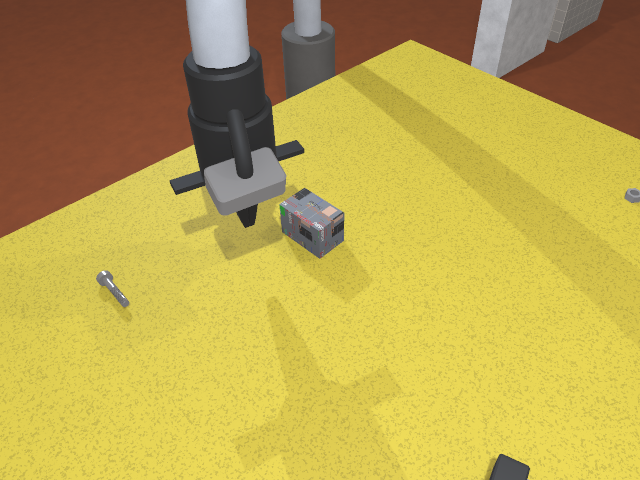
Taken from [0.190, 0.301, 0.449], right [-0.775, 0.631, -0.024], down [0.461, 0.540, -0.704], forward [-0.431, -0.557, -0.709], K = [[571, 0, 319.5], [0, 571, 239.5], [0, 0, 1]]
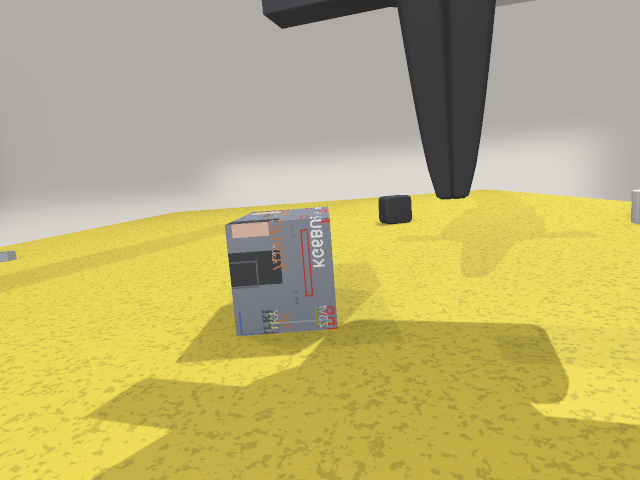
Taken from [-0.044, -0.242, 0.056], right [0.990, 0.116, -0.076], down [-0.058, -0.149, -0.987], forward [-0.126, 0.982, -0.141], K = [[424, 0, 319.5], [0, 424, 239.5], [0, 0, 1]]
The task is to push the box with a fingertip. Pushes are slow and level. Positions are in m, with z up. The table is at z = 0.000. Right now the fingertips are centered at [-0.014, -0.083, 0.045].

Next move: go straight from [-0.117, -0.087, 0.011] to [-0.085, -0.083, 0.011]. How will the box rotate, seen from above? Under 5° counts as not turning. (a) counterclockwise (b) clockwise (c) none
a
